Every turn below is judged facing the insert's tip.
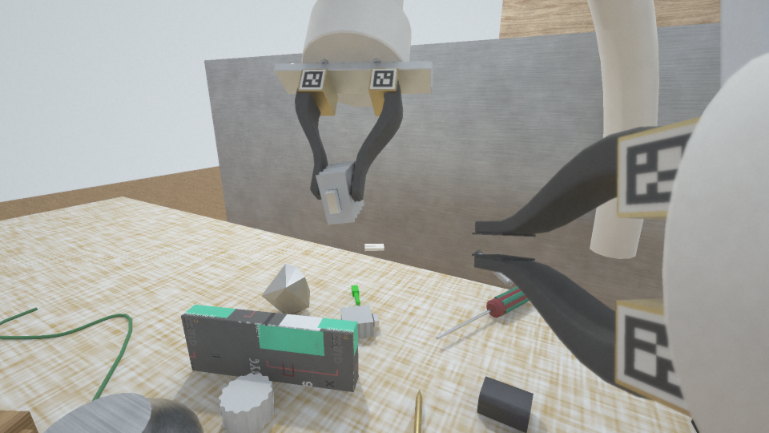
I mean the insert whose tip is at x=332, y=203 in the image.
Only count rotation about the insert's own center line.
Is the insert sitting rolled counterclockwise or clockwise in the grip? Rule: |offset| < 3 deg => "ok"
Counterclockwise
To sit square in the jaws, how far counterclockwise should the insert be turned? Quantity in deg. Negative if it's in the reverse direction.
-9
